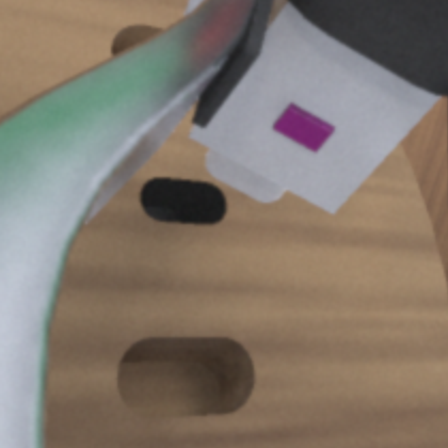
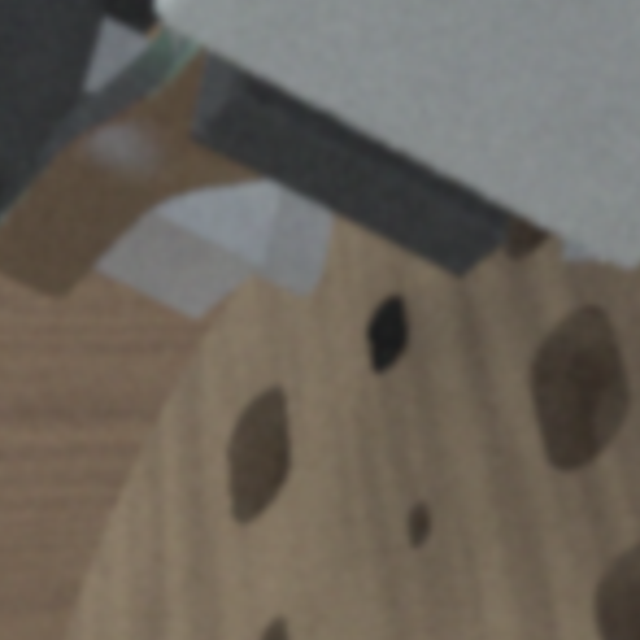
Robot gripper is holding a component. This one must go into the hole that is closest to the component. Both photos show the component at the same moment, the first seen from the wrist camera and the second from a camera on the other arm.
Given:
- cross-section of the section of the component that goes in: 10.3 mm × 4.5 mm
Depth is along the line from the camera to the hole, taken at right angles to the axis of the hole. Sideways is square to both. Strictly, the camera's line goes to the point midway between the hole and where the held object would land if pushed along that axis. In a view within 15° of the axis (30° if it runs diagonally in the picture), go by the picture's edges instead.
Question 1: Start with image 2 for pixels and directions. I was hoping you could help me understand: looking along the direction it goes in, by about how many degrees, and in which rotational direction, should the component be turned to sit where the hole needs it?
25.7° counterclockwise
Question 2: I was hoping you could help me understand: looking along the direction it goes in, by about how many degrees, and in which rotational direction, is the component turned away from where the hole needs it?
25.7° clockwise
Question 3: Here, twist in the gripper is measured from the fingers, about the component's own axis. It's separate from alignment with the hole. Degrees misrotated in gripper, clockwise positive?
+6.3°
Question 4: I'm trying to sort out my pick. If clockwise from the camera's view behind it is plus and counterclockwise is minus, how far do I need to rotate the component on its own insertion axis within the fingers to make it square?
-6.3°
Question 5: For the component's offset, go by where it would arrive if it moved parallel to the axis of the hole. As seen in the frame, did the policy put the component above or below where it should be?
Above
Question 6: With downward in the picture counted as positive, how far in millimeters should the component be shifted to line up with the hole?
+3 mm
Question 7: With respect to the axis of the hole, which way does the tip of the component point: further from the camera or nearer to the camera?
Nearer
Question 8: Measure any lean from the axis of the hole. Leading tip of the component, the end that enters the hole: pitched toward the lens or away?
Toward the lens
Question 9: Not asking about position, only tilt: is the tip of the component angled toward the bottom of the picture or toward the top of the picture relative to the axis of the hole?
Up
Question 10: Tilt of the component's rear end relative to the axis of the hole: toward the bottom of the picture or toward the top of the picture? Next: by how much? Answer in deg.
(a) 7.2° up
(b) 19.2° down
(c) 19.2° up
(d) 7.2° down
d
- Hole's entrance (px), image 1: (184, 201)
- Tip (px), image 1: (242, 176)
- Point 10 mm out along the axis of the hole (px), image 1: (222, 164)
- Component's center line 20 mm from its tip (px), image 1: (327, 71)
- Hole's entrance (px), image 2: (387, 333)
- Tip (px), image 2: (316, 254)
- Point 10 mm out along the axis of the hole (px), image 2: (315, 283)
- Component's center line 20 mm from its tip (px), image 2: (148, 169)
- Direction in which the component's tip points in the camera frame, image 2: [0.86, 0.40, 0.32]
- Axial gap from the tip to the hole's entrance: 11 mm
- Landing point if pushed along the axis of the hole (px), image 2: (398, 311)
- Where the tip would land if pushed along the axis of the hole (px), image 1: (199, 216)
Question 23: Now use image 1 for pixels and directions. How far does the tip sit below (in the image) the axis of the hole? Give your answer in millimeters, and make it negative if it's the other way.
+3
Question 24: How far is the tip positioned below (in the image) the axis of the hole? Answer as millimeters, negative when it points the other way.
+3
